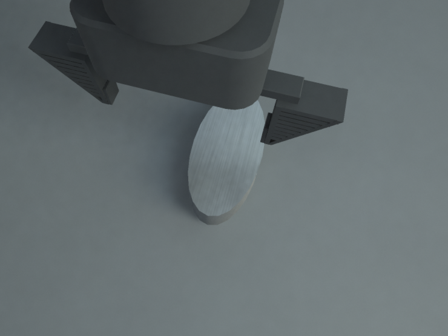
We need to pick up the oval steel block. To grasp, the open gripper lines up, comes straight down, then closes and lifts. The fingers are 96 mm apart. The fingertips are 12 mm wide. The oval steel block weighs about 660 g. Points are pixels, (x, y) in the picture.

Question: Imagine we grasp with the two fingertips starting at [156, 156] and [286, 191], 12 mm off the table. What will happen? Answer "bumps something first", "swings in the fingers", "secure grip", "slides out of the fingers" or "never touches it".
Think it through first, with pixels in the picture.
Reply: Way in: clear.
The fingers overlap it by 8 mm from their tips.
Width at the pads: 48 mm
Once gripped, the pads press on it head-on.
Weight: about 660 g
Center of mass: [226, 154], 17 mm horizontally from the middle of where it's gripped
The pads can hold that.
Answer: secure grip
